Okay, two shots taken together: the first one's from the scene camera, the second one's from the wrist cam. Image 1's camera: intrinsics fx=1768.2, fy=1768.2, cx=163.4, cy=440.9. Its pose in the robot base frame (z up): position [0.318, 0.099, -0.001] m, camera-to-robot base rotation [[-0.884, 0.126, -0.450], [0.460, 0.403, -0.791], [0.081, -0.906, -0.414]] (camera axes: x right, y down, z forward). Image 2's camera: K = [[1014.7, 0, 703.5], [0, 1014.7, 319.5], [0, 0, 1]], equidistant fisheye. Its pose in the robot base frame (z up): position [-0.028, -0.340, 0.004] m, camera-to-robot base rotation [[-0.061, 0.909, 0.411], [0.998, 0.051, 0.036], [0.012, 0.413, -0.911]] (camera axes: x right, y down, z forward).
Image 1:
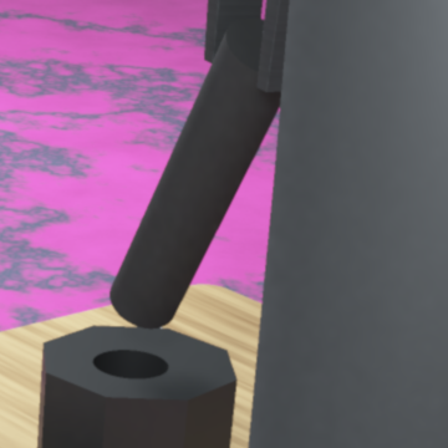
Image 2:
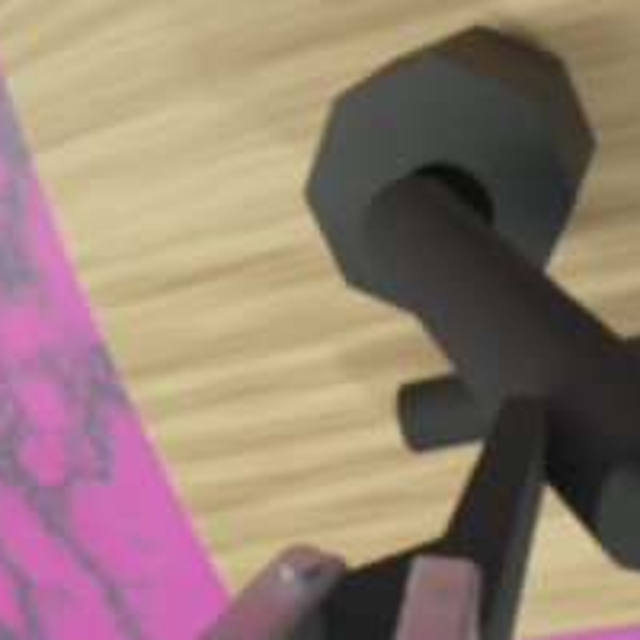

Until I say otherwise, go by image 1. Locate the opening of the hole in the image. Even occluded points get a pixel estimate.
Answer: (130, 364)

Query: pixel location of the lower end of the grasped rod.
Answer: (143, 301)

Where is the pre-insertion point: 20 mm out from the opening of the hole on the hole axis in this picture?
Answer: (135, 309)

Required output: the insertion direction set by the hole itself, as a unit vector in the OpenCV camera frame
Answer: [-0.08, 0.91, 0.41]

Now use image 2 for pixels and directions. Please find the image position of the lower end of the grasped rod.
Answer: (411, 226)

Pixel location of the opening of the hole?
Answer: (442, 212)

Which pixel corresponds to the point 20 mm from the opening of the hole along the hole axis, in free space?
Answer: (423, 240)

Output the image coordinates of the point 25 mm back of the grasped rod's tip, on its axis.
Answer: (446, 263)

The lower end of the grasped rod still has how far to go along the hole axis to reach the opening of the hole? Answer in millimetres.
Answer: 21.8 mm

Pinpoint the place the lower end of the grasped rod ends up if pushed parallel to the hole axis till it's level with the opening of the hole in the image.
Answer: (433, 197)

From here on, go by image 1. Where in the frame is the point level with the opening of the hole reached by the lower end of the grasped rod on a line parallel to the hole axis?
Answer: (138, 360)

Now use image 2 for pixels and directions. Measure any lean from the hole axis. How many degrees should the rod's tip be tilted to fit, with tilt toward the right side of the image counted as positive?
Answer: 31.2°

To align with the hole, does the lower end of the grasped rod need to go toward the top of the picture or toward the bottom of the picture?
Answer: Down

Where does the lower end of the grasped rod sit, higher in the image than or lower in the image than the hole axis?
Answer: Higher

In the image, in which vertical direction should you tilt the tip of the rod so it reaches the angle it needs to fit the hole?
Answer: Down

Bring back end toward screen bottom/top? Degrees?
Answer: Toward screen top, 1.9°

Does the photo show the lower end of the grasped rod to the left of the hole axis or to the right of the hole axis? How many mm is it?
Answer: 1.9 mm left

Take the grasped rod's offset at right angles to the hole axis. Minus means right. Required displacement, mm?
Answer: -1.9 mm

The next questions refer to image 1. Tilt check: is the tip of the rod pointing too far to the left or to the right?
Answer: left
